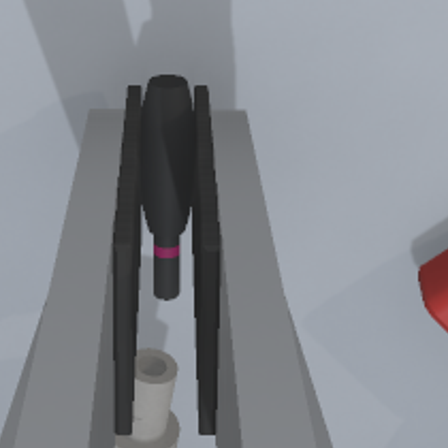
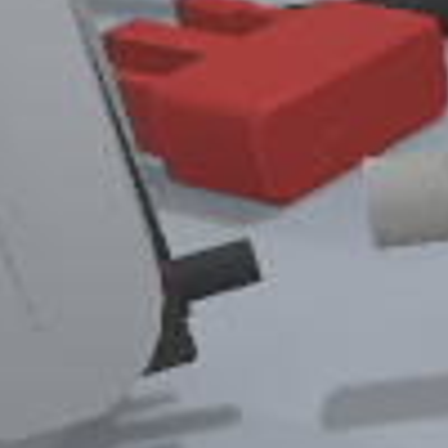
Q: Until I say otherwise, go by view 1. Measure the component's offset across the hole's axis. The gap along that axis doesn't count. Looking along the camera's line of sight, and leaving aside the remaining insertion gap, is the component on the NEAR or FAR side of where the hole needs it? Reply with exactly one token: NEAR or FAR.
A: FAR
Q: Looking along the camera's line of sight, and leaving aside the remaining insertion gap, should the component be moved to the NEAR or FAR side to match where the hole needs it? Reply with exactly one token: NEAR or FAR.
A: NEAR
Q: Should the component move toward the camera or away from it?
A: toward
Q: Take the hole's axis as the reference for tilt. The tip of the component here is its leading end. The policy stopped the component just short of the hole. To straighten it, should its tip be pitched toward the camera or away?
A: Its tip should be pitched away from the camera.
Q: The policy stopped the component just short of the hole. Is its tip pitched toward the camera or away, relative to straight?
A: Its tip is pitched toward the camera.
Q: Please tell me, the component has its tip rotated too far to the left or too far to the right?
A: Too far to the right.
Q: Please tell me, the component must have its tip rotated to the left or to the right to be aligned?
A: To the left.
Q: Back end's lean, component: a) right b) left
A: b
